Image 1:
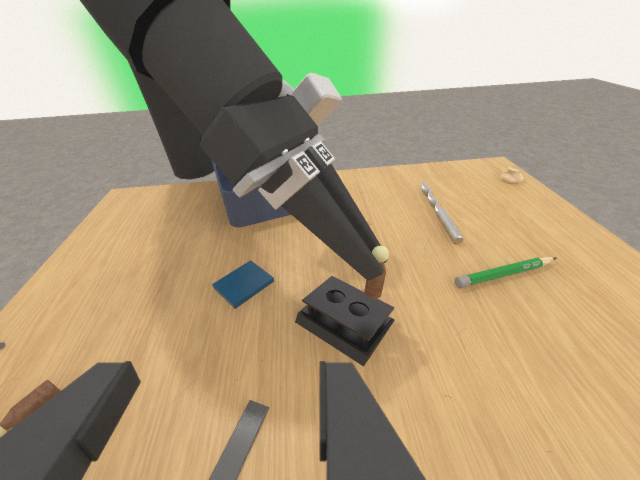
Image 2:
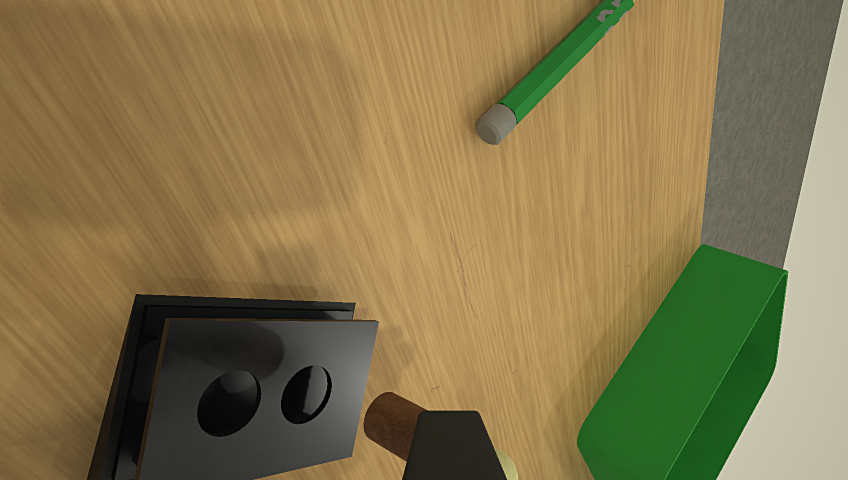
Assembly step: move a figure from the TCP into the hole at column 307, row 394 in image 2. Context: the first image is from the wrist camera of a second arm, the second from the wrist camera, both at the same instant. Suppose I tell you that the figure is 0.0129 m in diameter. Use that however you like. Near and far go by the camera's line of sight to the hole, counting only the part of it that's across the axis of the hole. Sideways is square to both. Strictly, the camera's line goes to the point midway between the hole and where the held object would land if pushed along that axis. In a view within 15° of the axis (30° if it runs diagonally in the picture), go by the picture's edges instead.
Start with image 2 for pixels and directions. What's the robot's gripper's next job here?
Move the figure 5 mm toward the bottom of the picture and 7 mm toward the viewer. Then push it straight in.
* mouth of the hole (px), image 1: (358, 308)
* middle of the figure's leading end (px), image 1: (372, 293)
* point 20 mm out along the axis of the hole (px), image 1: (362, 289)
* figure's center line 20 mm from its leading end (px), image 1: (376, 272)
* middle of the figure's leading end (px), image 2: (381, 415)
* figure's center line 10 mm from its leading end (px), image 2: (408, 430)
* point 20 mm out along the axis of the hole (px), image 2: (353, 422)
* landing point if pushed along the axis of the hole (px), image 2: (332, 388)
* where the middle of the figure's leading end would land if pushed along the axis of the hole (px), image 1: (368, 313)
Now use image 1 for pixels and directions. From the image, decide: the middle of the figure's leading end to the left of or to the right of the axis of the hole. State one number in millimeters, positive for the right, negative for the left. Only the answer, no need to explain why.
8
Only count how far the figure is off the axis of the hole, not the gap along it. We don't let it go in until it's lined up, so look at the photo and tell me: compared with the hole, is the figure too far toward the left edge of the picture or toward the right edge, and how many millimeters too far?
Toward the right edge, 8 mm
